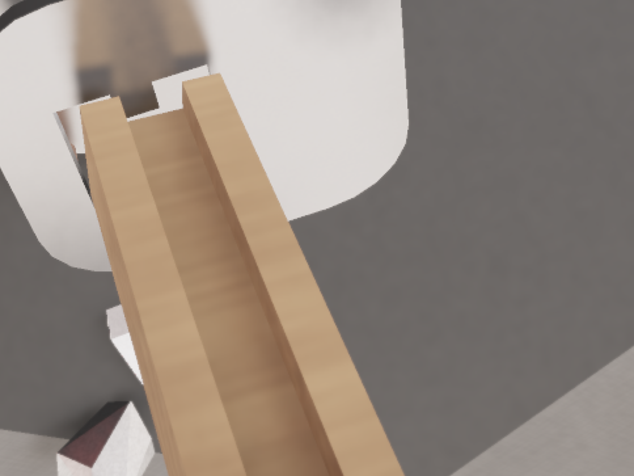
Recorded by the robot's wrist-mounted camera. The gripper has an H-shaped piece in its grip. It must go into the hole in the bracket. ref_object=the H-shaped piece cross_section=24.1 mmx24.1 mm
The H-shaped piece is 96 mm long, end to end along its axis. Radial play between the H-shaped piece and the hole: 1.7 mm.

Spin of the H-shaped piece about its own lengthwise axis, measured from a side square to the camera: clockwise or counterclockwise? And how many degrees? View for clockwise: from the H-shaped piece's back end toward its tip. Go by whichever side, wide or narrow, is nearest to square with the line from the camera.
clockwise, 10.5°
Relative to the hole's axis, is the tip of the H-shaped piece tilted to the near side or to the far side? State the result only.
near side
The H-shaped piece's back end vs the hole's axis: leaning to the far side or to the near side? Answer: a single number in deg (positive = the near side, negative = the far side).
-3.7
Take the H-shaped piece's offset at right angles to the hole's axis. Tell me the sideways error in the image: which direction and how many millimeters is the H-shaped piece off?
Right, 1.0 mm
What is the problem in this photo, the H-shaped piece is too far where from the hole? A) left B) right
B
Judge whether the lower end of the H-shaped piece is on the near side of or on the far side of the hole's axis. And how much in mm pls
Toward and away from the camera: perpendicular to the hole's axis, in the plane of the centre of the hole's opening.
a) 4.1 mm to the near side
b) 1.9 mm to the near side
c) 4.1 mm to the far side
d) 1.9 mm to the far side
a
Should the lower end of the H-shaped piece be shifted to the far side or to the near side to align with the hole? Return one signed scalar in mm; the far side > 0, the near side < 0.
+4.1
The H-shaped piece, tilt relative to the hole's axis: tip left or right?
left
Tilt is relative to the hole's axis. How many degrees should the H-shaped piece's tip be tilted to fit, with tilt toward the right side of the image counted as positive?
3.5°
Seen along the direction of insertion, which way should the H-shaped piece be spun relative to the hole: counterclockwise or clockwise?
It should be spun counterclockwise.
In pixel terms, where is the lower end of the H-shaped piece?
(153, 135)
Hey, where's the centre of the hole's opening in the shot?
(148, 140)
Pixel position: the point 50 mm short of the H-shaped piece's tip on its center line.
(253, 415)
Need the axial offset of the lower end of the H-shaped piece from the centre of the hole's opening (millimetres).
3.0 mm
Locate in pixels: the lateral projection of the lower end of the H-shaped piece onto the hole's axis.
(151, 152)
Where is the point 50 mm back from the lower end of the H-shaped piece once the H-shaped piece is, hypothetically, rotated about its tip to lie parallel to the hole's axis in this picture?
(228, 412)
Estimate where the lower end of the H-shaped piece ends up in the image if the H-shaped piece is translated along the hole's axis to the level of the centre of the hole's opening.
(149, 123)
